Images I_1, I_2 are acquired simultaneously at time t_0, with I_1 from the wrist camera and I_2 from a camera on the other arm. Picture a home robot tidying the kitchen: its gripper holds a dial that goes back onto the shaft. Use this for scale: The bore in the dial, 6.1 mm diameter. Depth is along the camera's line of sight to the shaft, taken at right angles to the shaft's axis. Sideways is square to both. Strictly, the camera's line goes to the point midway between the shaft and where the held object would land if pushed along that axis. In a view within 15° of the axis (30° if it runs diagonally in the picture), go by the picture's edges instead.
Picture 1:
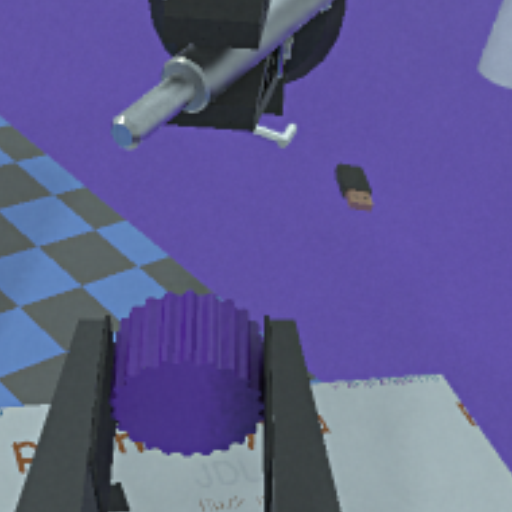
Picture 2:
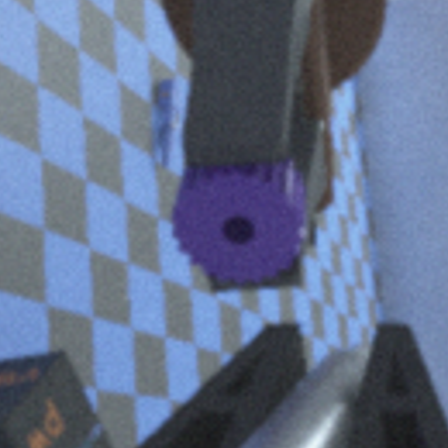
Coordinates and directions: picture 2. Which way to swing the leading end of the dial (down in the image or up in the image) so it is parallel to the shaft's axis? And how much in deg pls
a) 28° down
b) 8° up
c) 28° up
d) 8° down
c
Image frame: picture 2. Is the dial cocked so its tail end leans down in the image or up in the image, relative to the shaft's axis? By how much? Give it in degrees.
Up, 28°
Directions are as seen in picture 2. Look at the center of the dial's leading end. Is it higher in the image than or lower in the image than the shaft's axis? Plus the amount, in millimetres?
Higher, 21.1 mm
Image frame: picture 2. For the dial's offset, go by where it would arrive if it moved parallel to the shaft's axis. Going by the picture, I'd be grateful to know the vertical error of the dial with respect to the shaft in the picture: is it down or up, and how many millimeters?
Up, 21.1 mm
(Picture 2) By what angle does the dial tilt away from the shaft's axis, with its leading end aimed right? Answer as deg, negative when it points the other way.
7
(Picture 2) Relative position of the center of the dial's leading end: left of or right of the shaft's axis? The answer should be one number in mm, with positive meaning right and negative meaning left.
-23.8
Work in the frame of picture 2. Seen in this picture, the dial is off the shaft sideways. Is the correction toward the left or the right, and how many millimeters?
Toward the right, 23.8 mm
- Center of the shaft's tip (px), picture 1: (122, 135)
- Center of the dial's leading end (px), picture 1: (189, 342)
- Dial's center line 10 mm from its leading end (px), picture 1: (188, 390)
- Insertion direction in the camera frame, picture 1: [0.48, -0.59, 0.65]
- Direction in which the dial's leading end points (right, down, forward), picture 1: [0.00, -0.77, 0.64]
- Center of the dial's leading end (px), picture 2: (238, 230)
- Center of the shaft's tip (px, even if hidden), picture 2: (361, 357)
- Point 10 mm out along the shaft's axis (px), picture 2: (367, 347)
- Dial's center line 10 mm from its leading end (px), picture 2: (242, 203)
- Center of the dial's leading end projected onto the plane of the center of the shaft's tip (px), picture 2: (215, 234)
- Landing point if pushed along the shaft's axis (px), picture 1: (235, 292)
